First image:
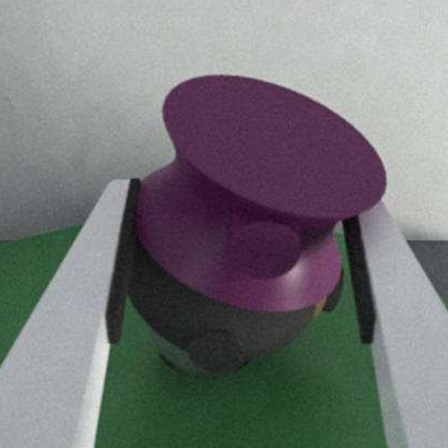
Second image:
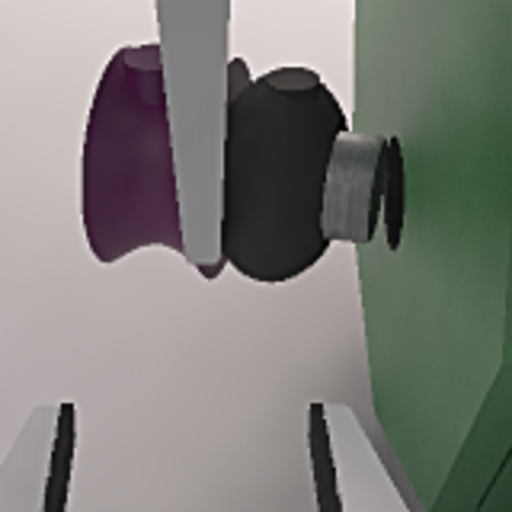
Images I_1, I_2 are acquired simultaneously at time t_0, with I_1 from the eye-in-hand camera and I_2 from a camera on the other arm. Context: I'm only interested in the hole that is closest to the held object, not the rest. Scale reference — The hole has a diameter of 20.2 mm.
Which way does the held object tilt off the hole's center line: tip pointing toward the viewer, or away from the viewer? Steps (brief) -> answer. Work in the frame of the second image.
If it were straight, the held object would be seen about 80° from end-on
It's seen about 97° from end-on
Its back end leans 97 - 80 = 17° away from the viewer, so its tip points toward the viewer
Answer: Toward
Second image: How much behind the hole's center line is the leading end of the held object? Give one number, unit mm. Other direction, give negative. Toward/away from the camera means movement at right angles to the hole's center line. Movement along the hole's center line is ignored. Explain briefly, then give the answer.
The second image: tip at (377, 190), hole at (393, 194)
The first image: tip at (192, 335), hole at (207, 339)
Let g be the gap along the axis, d the offset away from the second image's camera, and s the offset downward in the second image
s ≈ -0.7 mm
In the second image it looks 2.8 mm out along the axis: 0.98 g + 0.18 d = 2.8
In the first image it looks -3.1 mm across the axis (right is positive): 0.89 d - 0.47 s = -3.1
Solving: g = 3.6 mm, d = -3.9 mm
Answer: -3.9
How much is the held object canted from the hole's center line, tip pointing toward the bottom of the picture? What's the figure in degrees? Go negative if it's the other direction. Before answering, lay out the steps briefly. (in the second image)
Tip at (377, 190)
50 mm back along its center line: (122, 156)
If it were straight, that would be at (106, 197)
The difference has a component of 41.8 px toward the top of the picture
At about 5.37 px/mm, that's 41.8 / 5.37 = 7.8 mm
Its back end leans asin(7.8 / 50) = 9° that way, so its tip points toward the bottom of the picture
Answer: 9
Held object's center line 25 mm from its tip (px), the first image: (231, 246)
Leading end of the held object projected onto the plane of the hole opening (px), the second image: (397, 190)
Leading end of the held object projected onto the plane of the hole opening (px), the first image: (193, 348)
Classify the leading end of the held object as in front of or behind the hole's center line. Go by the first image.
In front
